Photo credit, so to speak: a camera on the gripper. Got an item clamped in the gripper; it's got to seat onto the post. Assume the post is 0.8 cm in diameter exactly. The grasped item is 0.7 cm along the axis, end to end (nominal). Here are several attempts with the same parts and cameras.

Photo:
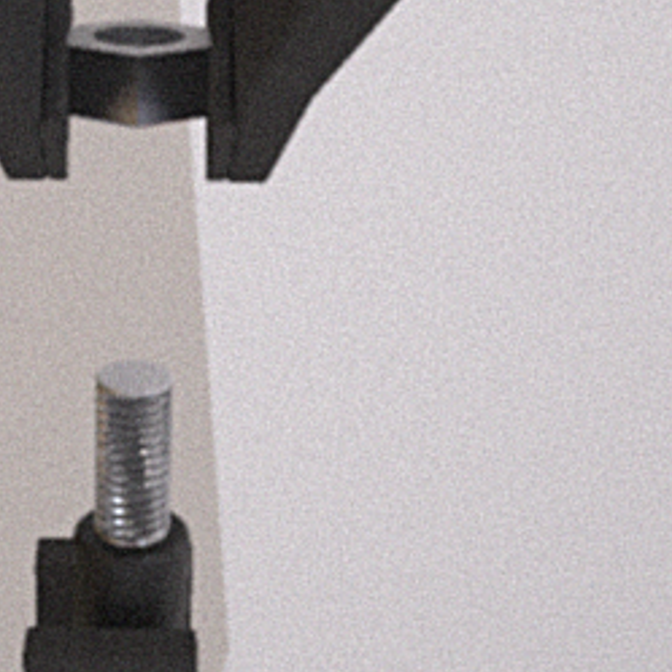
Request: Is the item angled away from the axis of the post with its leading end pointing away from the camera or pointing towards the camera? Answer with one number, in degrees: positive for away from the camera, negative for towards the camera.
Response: 0
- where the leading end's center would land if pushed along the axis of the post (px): (134, 375)
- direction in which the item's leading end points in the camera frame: [-0.01, 0.97, 0.24]

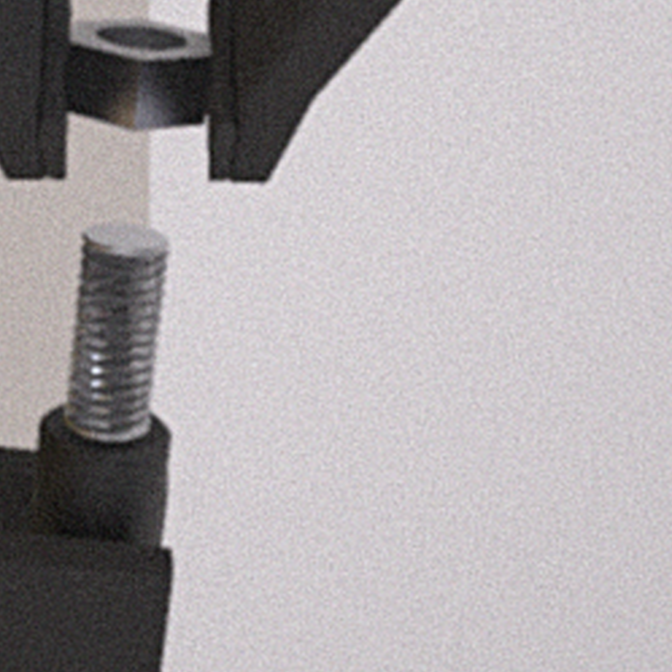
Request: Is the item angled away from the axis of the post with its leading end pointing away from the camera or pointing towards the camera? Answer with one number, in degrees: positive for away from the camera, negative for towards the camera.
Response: 5
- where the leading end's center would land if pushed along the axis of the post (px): (125, 198)
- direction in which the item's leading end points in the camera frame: [-0.10, 0.96, 0.26]

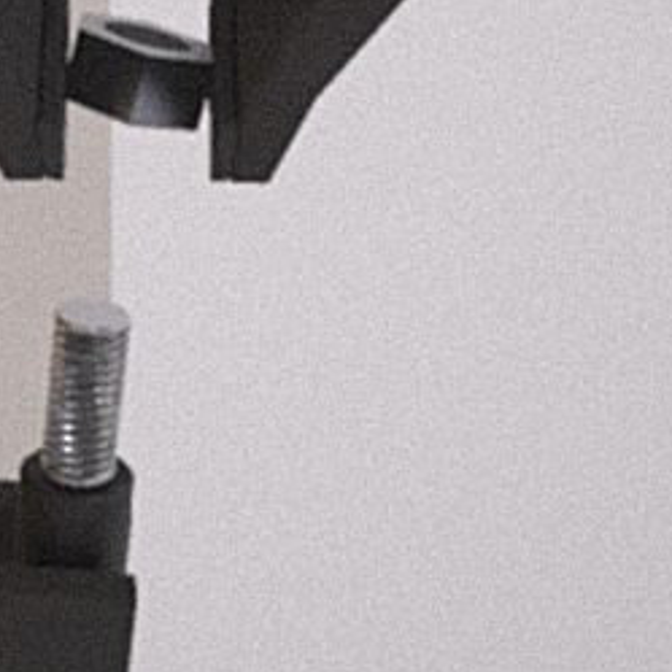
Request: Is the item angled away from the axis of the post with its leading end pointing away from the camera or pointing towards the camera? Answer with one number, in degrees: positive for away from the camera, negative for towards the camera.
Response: -1
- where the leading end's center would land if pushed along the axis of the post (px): (106, 328)
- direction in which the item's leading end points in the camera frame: [-0.25, 0.94, 0.21]
